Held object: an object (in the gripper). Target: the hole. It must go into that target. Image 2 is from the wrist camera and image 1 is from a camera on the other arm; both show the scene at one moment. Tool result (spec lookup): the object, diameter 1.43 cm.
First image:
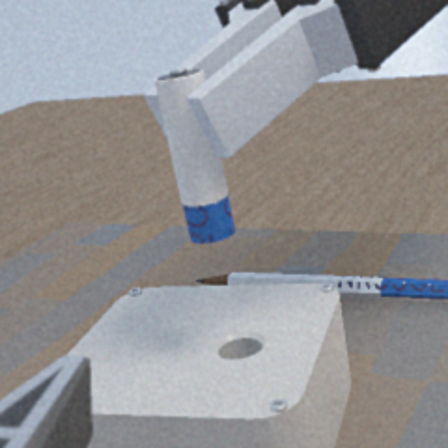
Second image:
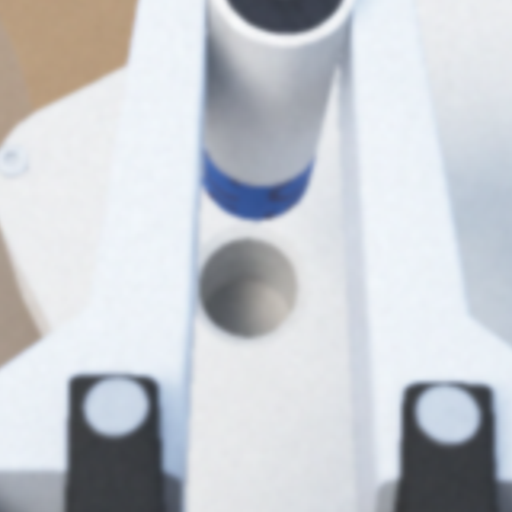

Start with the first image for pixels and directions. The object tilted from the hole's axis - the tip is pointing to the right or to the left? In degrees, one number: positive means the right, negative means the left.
+1
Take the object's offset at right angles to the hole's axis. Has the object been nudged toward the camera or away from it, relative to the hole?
Toward it
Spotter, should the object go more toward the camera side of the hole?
No
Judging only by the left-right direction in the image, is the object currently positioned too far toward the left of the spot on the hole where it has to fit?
Yes
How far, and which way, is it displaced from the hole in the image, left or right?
1.7 mm left
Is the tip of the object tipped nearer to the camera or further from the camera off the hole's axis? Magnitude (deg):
2 degrees nearer
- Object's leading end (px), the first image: (213, 235)
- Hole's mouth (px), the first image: (239, 345)
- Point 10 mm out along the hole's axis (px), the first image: (234, 318)
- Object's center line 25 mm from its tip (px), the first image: (196, 158)
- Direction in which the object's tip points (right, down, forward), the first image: [0.18, 0.93, 0.32]
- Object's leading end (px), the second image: (255, 166)
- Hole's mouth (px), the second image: (248, 283)
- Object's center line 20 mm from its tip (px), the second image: (265, 101)
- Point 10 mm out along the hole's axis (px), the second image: (249, 261)
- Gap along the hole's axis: 39.7 mm
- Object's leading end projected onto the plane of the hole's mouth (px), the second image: (248, 269)
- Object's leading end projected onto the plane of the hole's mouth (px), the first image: (234, 348)
